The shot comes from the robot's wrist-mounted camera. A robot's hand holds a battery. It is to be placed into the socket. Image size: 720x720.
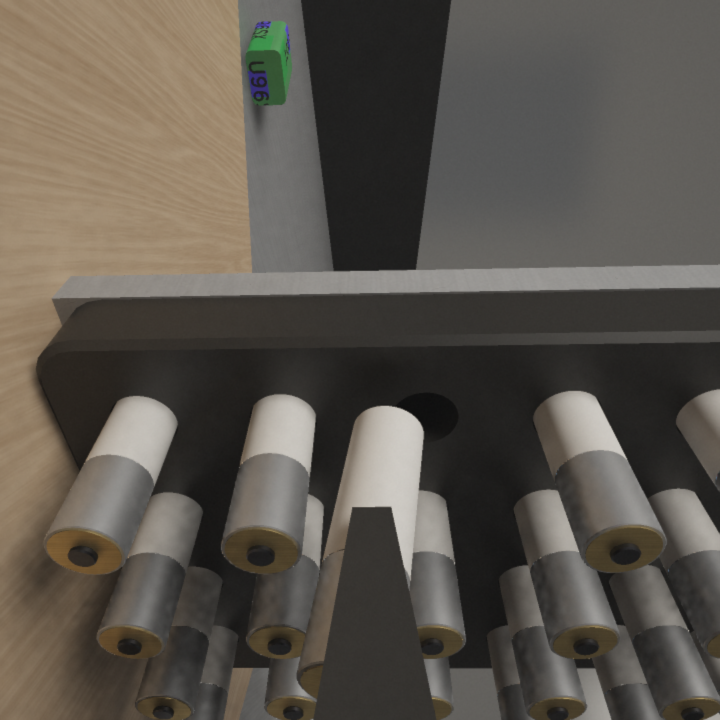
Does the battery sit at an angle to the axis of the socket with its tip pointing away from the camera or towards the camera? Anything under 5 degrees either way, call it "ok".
ok
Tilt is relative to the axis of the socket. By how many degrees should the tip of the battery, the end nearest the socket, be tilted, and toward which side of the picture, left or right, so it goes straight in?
9° to the left
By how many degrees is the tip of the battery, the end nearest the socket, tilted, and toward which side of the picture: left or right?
9° to the right
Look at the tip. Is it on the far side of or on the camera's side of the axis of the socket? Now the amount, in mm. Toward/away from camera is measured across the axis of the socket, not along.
Camera's side, 6.2 mm
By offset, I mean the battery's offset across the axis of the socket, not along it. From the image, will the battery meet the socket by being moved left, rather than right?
No
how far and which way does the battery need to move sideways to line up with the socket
7.8 mm right
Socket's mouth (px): [424, 418]
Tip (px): [388, 430]
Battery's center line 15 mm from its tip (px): [379, 488]
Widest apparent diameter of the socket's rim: 68 px
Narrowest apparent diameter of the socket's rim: 50 px
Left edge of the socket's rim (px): [390, 421]
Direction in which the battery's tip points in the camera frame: [0.16, -0.61, 0.78]
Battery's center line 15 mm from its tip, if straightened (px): [391, 487]
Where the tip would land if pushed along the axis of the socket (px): [387, 400]
